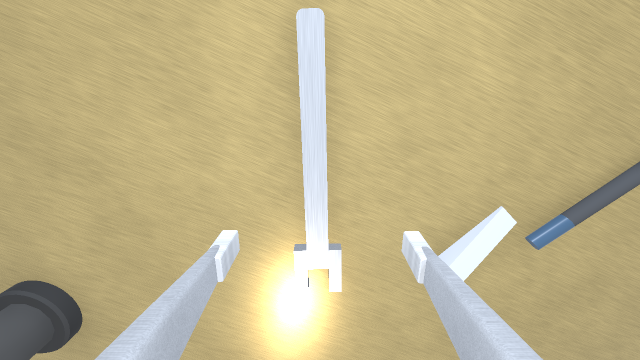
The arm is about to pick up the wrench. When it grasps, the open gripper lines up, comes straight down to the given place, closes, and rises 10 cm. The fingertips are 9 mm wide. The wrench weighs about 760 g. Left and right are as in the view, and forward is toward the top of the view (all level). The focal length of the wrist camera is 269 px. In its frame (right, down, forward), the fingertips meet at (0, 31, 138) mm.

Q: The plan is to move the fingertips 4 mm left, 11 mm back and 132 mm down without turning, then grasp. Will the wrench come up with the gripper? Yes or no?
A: Yes

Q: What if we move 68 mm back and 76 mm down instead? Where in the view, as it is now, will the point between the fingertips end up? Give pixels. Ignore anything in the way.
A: (320, 266)

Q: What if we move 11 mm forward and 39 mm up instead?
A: (320, 269)
